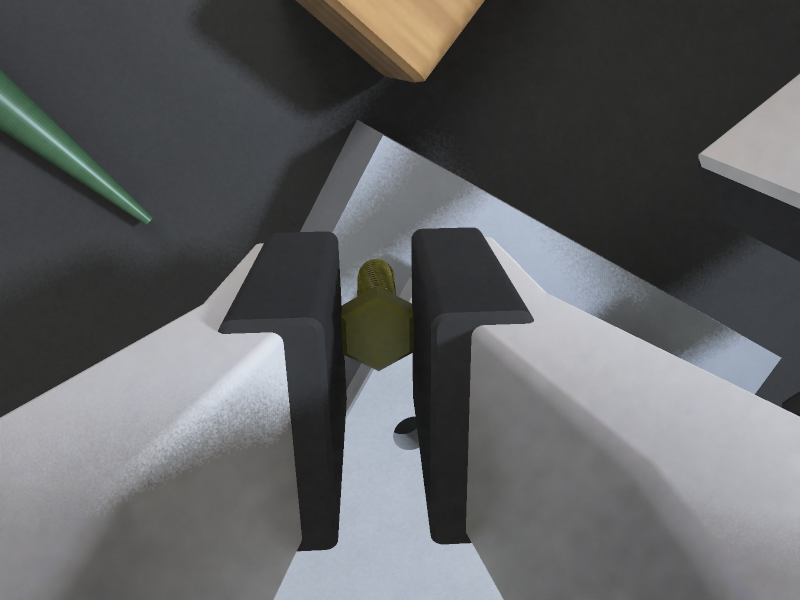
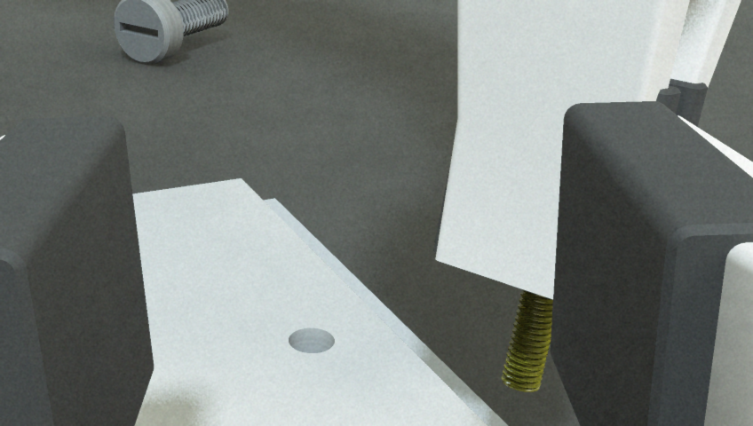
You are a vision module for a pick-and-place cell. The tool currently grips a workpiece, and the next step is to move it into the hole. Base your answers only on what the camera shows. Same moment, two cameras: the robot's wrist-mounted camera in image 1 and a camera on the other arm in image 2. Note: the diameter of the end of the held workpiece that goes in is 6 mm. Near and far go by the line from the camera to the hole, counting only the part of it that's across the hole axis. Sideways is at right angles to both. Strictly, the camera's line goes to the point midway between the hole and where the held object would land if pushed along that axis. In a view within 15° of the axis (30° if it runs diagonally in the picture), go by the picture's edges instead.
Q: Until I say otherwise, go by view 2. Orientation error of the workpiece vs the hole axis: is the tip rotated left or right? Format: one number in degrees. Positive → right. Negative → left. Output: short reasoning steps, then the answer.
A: Tip at (520, 383)
10 mm back along its center line: (534, 322)
If it were straight, that would be at (529, 326)
The difference has a component of 6.3 px right
At about 6.91 px/mm, that's 6.3 / 6.91 = 0.9 mm
Its tail end leans asin(0.9 / 10) = 5° that way, so its tip points left
Answer: -5

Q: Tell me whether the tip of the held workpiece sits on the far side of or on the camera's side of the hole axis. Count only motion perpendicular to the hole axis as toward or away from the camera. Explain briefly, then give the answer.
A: View 2: tip at (520, 383), hole at (311, 340)
View 1: tip at (375, 275), hole at (412, 433)
Let g be the gap along the axis, d the offset away from view 2's camera, and s the offset to the right in view 2
s ≈ 32.7 mm
In view 2 it looks -5.5 mm out along the axis: 0.84 g + 0.54 d - 0.07 s = -5.5
In view 1 it looks 5.6 mm across the axis (right is positive): -1.0 d - 0.09 s = 5.6
Solving: g = 1.7 mm, d = -8.5 mm
Answer: Camera's side

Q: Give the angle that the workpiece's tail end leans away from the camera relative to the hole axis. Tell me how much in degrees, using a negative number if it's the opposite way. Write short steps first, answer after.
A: If it were straight, the workpiece would be seen about 56° from end-on
It's seen about 67° from end-on
Its tail end leans 67 - 56 = 11° away from the camera, so its tip points towards the camera
Answer: 11
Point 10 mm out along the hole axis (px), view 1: (426, 465)
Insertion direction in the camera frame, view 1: [-0.24, -0.37, 0.90]
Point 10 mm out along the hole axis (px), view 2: (313, 285)
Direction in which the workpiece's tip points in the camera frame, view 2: [-0.17, 0.95, 0.26]
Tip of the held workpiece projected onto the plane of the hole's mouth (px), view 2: (518, 393)
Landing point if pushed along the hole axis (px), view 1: (373, 271)

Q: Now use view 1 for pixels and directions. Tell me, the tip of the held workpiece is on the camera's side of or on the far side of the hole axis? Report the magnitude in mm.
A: Camera's side, 33.0 mm

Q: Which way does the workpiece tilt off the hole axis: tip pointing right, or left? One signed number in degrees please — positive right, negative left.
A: 10

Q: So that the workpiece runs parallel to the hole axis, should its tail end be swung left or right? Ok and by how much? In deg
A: Right, 10°
